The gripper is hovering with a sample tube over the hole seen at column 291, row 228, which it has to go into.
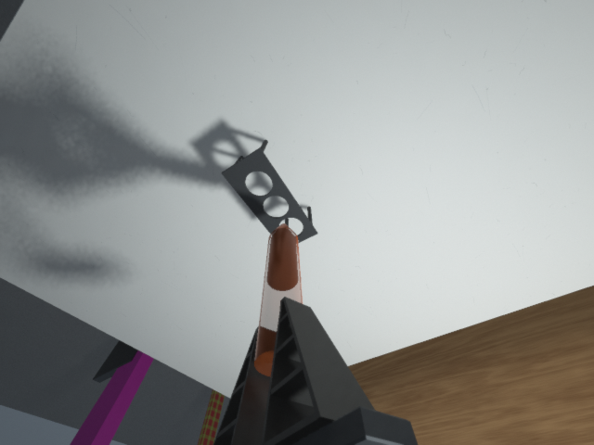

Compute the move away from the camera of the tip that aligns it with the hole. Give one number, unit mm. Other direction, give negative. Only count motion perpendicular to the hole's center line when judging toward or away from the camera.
16.5
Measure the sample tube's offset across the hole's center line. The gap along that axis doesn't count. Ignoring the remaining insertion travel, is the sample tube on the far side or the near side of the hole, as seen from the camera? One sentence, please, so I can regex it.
It is on the near side.
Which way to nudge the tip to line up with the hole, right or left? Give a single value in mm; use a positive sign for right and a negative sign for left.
7.8
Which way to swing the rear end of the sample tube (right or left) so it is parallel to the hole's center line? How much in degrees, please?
2° left
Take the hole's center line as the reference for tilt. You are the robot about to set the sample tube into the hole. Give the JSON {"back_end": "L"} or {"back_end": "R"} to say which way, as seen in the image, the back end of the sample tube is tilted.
{"back_end": "R"}
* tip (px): (283, 226)
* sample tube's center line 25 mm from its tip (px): (283, 241)
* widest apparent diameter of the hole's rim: 24 px
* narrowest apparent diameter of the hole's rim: 20 px
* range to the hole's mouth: 25.2 cm
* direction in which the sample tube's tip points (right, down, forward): [-0.04, -0.52, 0.85]
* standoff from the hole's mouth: 22.8 mm
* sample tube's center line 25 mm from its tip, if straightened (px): (282, 241)
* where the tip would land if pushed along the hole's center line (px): (284, 214)
